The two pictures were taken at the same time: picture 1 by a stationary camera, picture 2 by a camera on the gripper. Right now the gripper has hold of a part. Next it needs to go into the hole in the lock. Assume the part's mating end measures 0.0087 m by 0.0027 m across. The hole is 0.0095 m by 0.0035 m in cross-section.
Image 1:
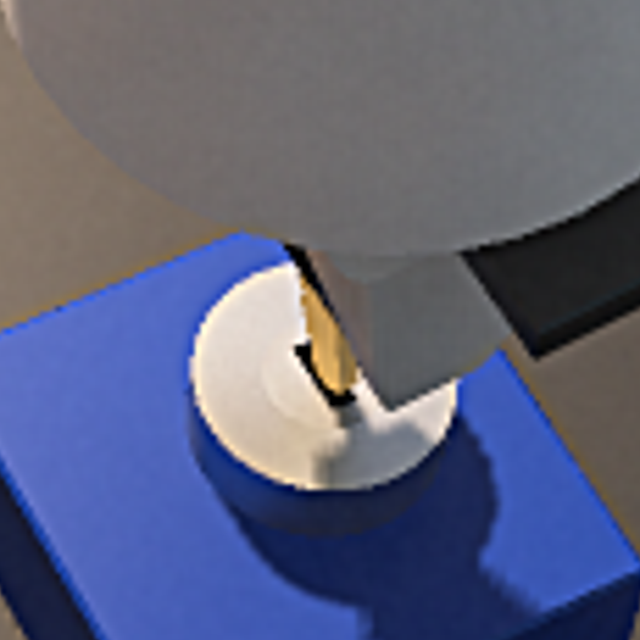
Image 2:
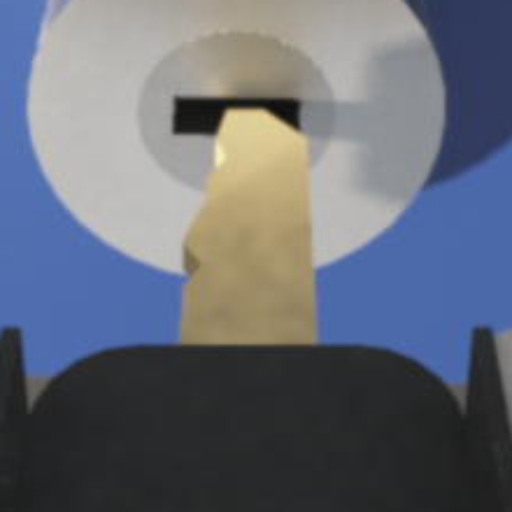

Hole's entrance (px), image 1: x=325, y=374
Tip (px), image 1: x=330, y=371
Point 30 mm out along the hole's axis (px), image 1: x=350, y=234
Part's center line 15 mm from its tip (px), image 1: x=328, y=310
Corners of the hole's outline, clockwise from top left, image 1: x=292, y=348, x=317, y=337, x=358, y=400, x=332, y=411
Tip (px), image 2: x=245, y=124
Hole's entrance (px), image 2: x=236, y=116
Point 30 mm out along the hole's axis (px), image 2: x=233, y=416
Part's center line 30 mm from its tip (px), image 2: x=246, y=481
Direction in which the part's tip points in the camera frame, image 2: [0.00, -0.56, 0.83]
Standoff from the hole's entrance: 1.4 mm
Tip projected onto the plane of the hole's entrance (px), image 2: x=245, y=114
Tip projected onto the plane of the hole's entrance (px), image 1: x=329, y=377

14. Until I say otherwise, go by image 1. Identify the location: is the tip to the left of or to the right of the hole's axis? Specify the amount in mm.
Right, 0.6 mm

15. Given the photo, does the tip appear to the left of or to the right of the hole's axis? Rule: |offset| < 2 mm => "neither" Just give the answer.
neither

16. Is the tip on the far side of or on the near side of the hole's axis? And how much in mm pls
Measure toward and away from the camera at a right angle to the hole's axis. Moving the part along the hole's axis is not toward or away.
Near side, 0.4 mm

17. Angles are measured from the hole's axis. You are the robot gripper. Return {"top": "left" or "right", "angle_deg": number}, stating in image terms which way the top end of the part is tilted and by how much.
{"top": "left", "angle_deg": 6}

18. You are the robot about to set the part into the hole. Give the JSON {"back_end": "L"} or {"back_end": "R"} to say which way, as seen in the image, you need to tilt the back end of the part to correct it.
{"back_end": "R"}

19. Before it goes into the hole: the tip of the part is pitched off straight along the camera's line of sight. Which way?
Away from the lens

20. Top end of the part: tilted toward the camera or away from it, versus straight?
Toward
